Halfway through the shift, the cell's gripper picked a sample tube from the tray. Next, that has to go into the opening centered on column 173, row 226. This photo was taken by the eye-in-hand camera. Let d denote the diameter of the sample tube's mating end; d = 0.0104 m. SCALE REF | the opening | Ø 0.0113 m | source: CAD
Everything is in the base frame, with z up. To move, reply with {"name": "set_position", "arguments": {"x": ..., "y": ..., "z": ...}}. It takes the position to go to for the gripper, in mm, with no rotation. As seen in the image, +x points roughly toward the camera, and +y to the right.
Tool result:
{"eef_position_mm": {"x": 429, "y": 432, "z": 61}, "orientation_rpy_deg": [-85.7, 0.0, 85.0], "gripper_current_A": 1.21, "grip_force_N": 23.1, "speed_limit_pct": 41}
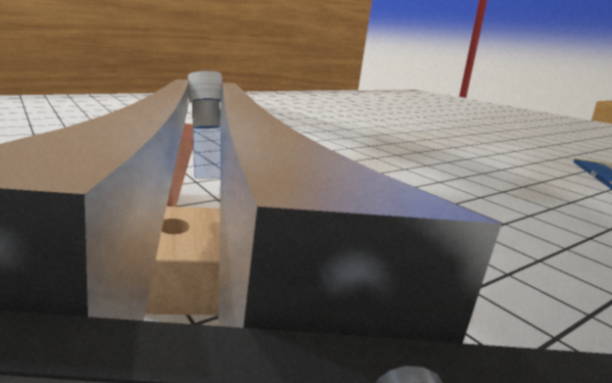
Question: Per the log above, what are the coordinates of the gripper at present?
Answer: {"x": 429, "y": 432, "z": 61}

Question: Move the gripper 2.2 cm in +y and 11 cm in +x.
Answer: {"name": "set_position", "arguments": {"x": 539, "y": 454, "z": 61}}

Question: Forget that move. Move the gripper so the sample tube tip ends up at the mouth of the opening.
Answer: {"name": "set_position", "arguments": {"x": 438, "y": 420, "z": 47}}

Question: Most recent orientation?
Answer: [-85.7, 0.0, 85.0]
